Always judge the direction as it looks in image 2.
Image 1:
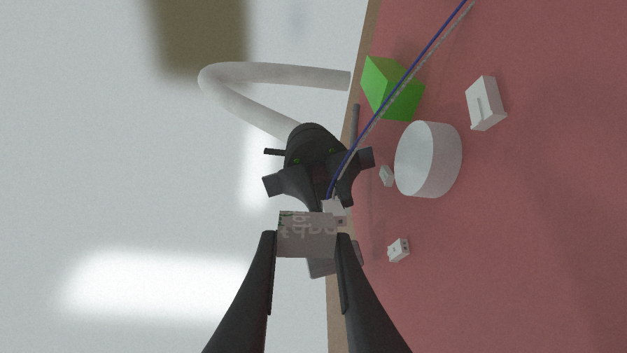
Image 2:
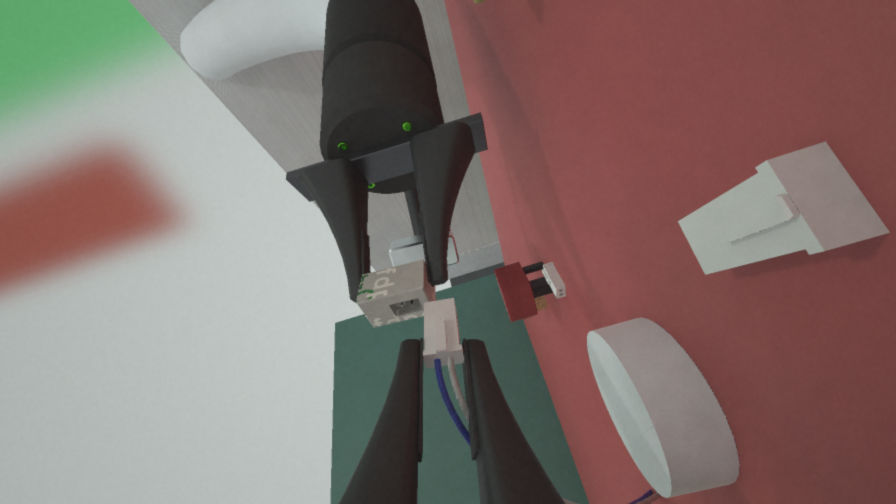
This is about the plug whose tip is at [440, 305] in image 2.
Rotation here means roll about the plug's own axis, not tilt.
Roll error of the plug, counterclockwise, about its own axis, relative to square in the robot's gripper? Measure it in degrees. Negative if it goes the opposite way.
+13
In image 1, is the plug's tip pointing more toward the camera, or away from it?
Toward
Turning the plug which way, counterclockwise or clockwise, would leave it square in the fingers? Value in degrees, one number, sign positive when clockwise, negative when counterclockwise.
+13
